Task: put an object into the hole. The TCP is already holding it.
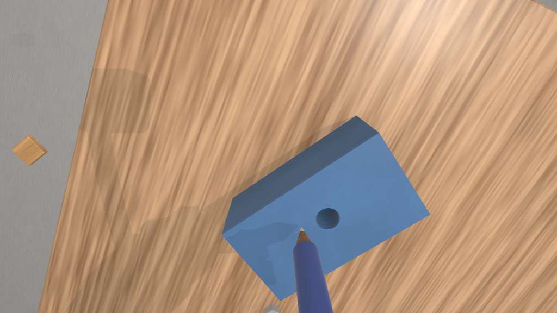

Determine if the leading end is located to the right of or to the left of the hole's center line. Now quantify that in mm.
Left, 17.4 mm

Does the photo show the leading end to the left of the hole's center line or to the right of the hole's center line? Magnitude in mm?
Left, 17.4 mm

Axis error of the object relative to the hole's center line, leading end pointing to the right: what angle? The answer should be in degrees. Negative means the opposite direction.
-1

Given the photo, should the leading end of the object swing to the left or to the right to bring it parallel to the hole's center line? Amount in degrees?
Right, 1°
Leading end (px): (301, 228)
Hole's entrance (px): (327, 218)
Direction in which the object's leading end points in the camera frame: [-0.02, -0.28, 0.96]
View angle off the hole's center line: 31°
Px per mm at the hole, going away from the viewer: 1.4
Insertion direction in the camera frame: [-0.01, -0.31, 0.95]
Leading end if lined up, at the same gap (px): (329, 222)
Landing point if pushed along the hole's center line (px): (300, 224)
